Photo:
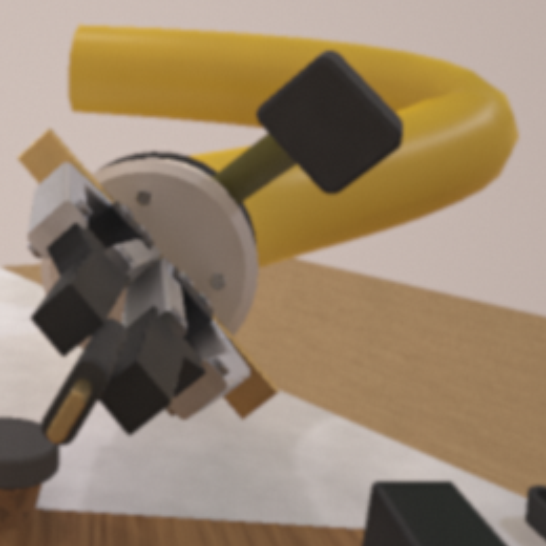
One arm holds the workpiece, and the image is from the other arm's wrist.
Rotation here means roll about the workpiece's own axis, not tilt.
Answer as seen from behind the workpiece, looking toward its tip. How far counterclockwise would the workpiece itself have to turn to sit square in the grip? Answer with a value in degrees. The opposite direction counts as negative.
18.6
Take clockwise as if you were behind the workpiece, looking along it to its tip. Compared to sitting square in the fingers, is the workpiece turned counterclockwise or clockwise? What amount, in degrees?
18.6 degrees clockwise
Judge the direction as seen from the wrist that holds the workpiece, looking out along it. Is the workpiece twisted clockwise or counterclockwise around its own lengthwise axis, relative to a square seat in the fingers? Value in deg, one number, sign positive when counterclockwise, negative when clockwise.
-18.6
